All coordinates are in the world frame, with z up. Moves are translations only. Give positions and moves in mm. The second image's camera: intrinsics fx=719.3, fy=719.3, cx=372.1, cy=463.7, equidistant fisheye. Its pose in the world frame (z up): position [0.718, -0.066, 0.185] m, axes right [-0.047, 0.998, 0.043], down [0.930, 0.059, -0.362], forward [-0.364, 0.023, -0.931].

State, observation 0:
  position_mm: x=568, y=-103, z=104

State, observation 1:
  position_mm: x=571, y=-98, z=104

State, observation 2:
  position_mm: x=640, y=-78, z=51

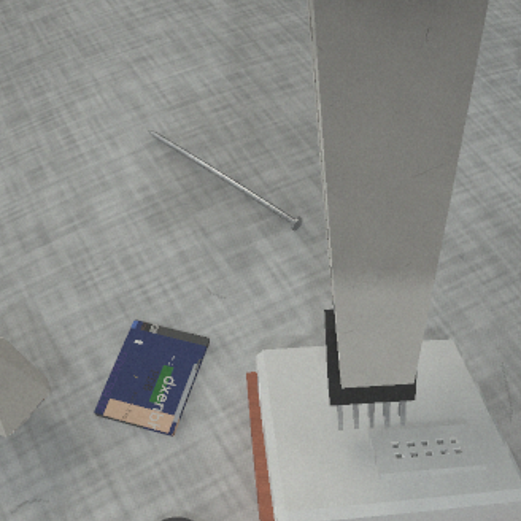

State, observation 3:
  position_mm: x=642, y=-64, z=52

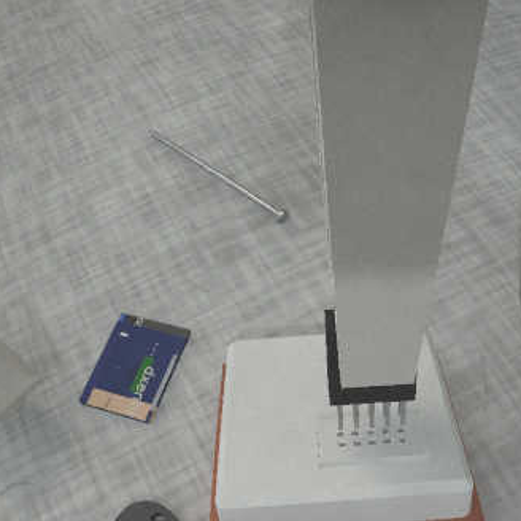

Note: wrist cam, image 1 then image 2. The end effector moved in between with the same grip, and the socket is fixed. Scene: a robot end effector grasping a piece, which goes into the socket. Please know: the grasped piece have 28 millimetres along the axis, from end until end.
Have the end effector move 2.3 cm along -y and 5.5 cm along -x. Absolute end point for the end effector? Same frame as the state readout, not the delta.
x=587, y=-87, z=52

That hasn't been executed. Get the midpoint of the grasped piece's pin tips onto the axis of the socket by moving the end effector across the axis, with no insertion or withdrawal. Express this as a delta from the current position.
x=0, y=0, z=0
